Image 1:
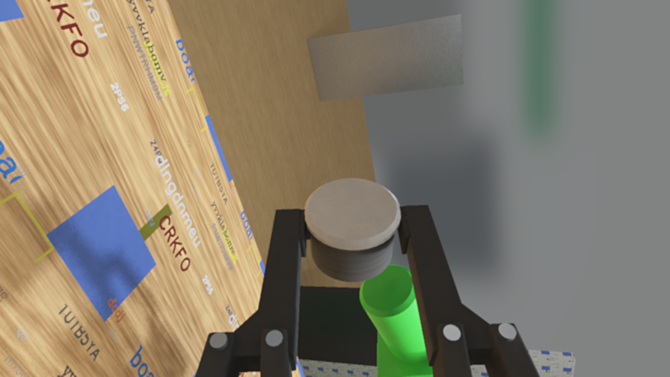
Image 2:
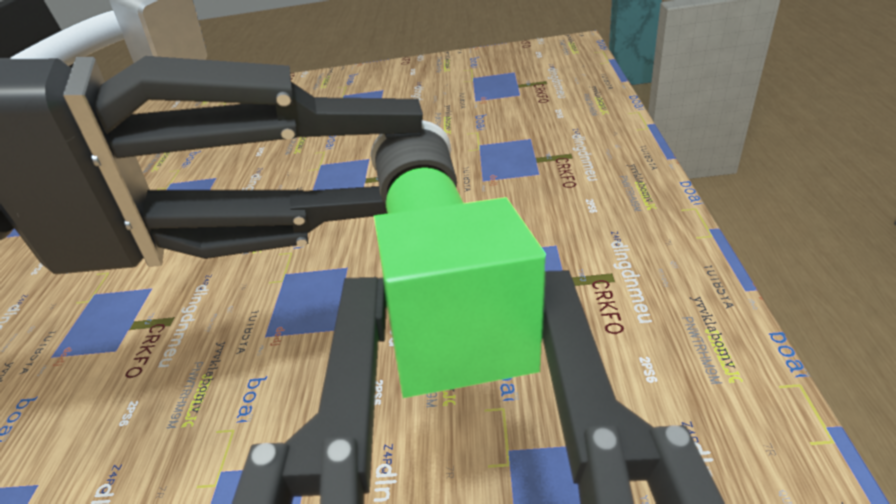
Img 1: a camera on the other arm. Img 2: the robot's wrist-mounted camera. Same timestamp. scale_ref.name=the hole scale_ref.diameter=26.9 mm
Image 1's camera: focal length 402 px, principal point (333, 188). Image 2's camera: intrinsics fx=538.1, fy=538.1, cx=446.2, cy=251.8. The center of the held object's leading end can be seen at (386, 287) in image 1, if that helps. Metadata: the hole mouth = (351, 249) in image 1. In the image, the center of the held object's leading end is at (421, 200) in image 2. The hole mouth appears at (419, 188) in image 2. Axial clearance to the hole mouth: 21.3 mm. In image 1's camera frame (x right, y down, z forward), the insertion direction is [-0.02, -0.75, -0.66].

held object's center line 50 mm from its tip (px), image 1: (416, 342)
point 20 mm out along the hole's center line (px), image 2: (427, 224)
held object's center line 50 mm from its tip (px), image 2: (448, 272)
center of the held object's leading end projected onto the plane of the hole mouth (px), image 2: (413, 161)
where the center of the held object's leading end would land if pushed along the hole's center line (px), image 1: (390, 255)
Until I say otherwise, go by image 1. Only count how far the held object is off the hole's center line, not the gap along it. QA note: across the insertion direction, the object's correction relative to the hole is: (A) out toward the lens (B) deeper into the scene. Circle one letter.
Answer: B
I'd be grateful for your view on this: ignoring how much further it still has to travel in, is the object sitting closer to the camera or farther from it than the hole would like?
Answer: closer
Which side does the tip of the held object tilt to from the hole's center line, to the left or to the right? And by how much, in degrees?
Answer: left, 21 deg
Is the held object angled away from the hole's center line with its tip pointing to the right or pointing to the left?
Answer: left
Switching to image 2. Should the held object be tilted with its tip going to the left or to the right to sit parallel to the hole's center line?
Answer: right
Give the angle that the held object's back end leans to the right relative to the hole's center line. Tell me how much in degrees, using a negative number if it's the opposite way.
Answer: 3
